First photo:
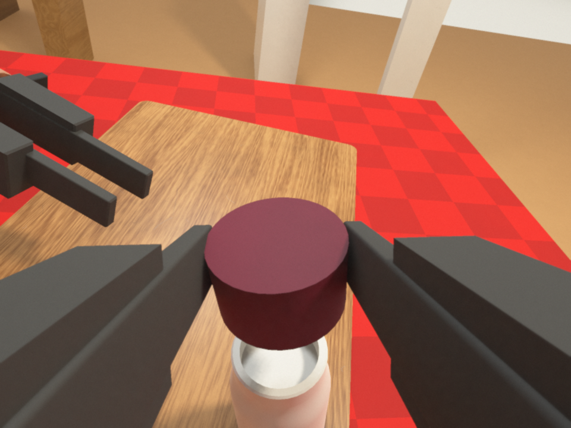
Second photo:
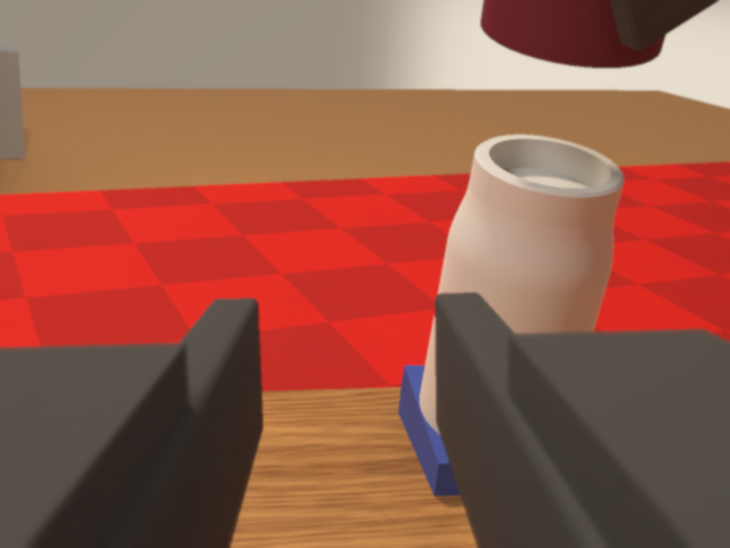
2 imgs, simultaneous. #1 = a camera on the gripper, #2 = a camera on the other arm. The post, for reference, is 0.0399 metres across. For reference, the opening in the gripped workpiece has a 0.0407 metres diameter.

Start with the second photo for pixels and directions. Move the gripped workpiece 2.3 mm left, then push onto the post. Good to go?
No. That move goes the wrong way. Swing the gripped workpiece's tail end 5° to the far side, pivoting on its leading end. Move the gripped workpiece 2.3 mm right. Then slide it straight on.
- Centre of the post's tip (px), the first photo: (279, 348)
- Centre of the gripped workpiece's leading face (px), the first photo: (282, 294)
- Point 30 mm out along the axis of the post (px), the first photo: (278, 304)
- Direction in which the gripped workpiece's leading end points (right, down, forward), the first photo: [0.07, 0.80, 0.60]
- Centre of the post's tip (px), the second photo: (549, 162)
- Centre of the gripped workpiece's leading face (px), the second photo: (569, 34)
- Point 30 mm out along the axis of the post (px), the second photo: (575, 50)
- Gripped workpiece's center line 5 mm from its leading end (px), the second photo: (573, 14)
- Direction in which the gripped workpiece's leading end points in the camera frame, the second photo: [-0.08, 0.82, 0.57]
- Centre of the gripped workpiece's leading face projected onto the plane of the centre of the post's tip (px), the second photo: (541, 159)
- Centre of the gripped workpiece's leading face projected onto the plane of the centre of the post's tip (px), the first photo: (283, 344)
